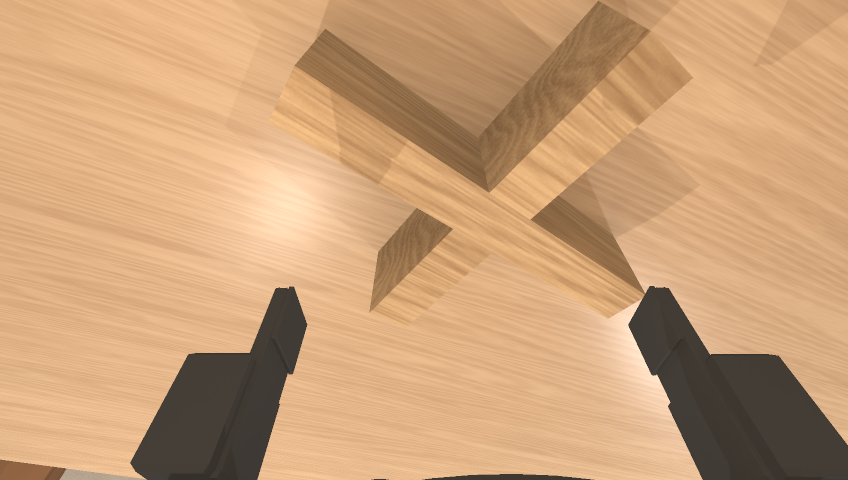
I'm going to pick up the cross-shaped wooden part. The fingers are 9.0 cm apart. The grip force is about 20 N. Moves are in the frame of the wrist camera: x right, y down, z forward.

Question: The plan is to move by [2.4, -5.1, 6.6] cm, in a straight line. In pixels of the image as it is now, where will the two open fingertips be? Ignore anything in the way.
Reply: [403, 164] and [608, 163]

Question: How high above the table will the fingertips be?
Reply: -2.2 cm

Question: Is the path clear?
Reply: No.

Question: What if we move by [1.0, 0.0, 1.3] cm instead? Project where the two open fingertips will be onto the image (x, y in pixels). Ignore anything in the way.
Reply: [349, 298] and [647, 298]

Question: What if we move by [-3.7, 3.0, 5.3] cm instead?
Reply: [252, 356] and [472, 356]

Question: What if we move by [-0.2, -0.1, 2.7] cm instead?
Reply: [321, 290] and [588, 290]

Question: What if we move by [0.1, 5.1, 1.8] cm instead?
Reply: [323, 455] and [609, 457]
